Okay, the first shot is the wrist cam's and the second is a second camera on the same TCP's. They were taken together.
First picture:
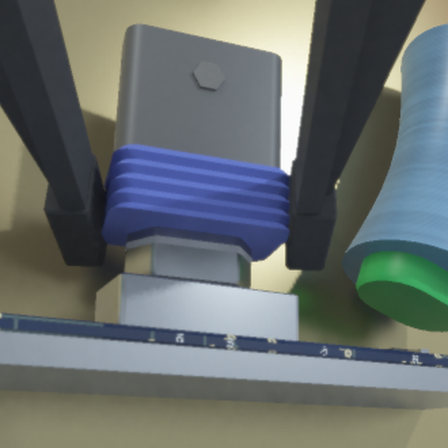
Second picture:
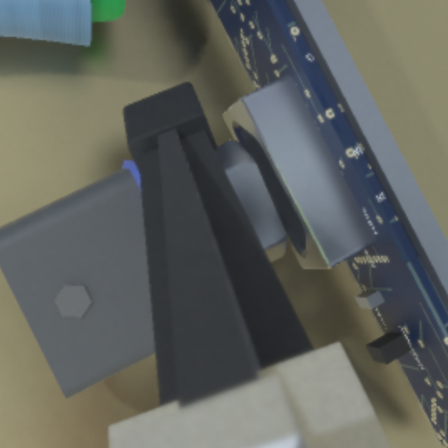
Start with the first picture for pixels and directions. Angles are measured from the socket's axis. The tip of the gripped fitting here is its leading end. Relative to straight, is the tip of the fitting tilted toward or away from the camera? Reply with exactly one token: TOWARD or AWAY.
TOWARD
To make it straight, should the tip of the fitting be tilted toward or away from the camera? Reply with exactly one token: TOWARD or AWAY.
AWAY
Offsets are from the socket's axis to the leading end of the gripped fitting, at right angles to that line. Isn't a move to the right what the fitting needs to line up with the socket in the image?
Yes
